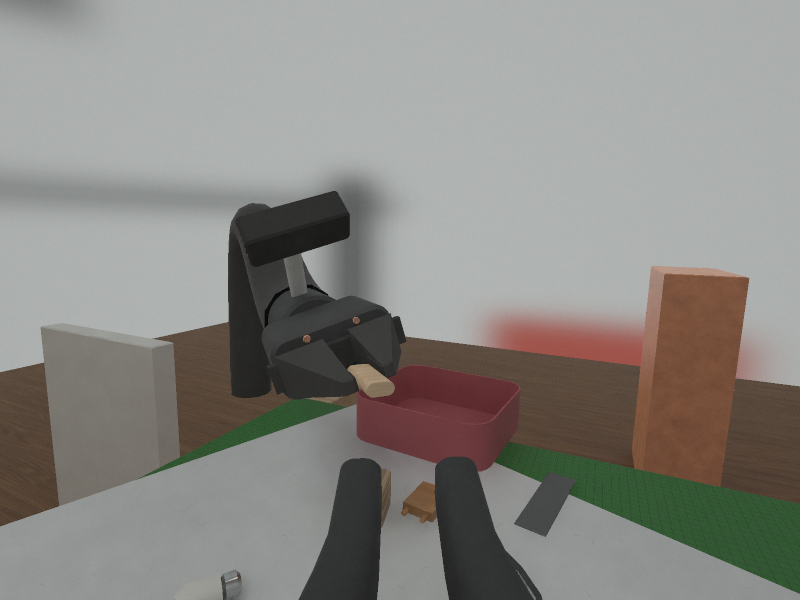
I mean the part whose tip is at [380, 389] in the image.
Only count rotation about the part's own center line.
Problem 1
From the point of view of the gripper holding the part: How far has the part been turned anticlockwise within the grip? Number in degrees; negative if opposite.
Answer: 17

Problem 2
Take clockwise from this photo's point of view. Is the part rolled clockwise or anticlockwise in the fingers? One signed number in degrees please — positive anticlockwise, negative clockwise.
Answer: -17
